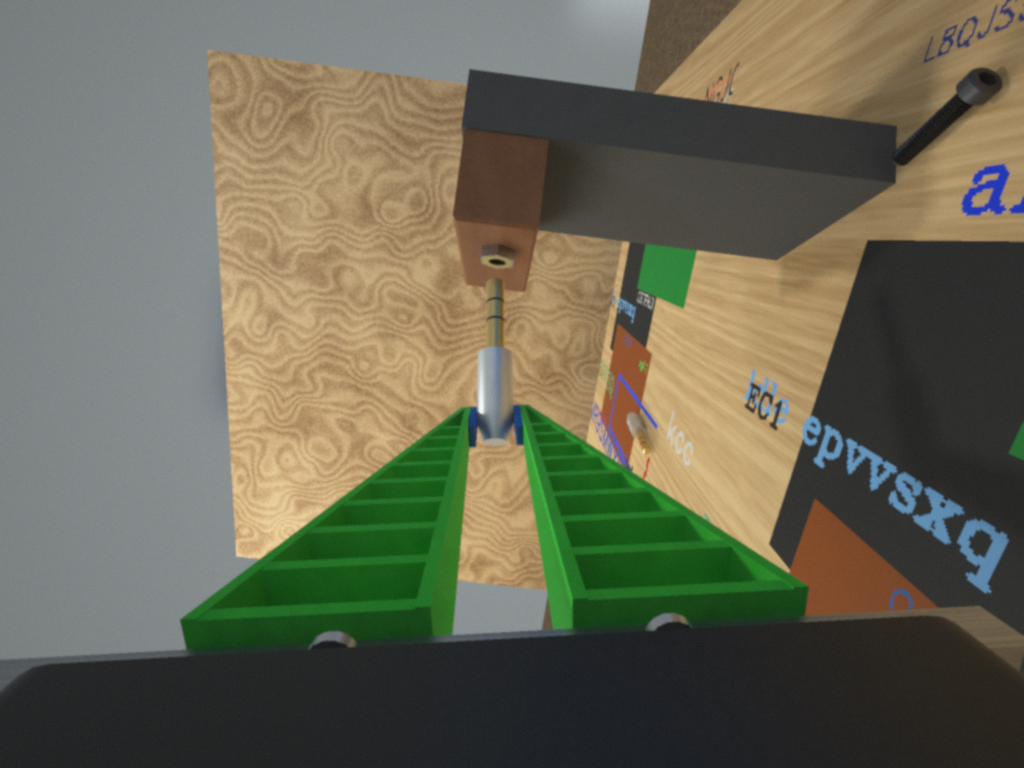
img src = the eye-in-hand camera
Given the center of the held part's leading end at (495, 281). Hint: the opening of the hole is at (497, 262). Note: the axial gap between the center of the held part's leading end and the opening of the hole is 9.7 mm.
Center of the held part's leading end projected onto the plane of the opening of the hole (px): (498, 255)
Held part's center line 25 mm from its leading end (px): (495, 341)
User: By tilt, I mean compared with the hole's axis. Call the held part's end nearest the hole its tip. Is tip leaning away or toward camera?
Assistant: away
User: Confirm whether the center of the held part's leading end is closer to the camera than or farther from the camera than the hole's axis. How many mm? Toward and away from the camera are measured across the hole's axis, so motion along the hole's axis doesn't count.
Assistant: 7 mm closer
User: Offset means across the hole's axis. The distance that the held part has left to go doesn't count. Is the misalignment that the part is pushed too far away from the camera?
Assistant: No
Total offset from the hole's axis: 7 mm
